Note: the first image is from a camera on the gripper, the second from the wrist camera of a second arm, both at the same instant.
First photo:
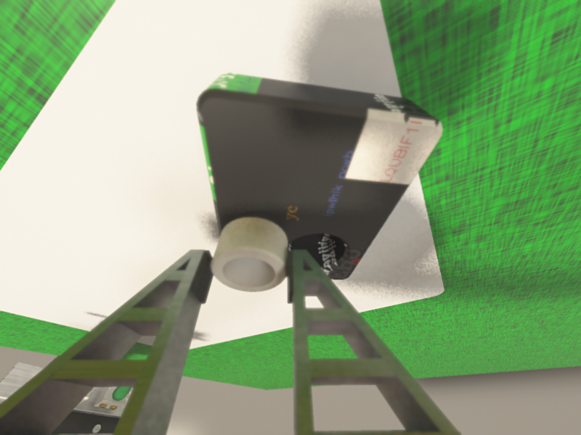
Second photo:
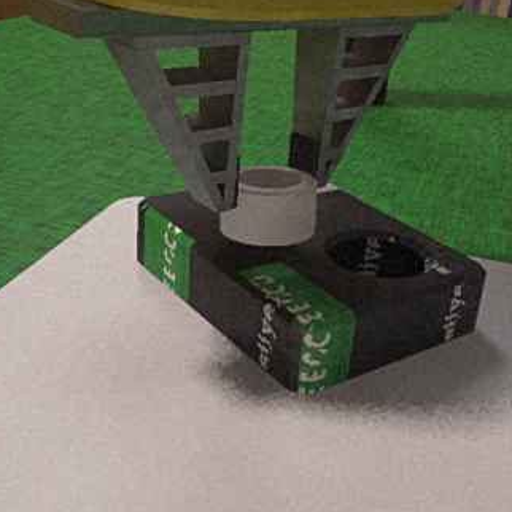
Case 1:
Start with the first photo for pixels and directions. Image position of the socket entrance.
[316, 255]

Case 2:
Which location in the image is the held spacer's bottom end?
[254, 242]

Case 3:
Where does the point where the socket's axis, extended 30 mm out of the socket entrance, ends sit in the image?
[323, 322]

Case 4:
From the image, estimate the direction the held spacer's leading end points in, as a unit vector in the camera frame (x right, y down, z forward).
[-0.01, -0.65, 0.76]

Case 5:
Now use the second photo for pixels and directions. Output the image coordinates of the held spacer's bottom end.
[267, 228]

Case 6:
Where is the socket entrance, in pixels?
[378, 252]

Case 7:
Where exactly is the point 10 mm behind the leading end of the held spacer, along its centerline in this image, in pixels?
[268, 193]

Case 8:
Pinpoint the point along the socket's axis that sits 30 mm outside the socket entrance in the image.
[393, 151]

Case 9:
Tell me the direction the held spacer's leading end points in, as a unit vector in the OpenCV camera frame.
[-0.06, 0.92, 0.38]

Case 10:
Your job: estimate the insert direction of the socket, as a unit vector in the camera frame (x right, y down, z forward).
[-0.12, 0.90, 0.42]

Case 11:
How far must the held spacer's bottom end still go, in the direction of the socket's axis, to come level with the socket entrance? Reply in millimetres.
6.5 mm

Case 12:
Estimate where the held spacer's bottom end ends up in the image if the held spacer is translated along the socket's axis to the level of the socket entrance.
[266, 250]

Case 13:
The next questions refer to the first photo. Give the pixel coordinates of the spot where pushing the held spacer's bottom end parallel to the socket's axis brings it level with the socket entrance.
[256, 229]

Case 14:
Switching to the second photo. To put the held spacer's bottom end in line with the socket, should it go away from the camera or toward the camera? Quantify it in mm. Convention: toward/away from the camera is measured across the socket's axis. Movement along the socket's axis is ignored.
away, 7.2 mm

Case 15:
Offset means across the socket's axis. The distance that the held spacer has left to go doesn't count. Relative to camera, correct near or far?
Far

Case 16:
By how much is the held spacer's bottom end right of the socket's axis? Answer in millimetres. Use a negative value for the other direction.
-31.4

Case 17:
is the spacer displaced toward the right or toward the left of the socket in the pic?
toward the left

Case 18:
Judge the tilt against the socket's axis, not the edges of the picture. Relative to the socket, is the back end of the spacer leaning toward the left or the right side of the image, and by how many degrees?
Toward the left side, 3 degrees

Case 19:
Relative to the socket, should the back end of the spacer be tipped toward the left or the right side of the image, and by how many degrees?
Toward the right side, 3 degrees

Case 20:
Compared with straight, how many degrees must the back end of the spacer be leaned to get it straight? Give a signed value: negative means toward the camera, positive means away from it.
-3°

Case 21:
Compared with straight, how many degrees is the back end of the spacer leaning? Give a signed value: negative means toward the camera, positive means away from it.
+3°
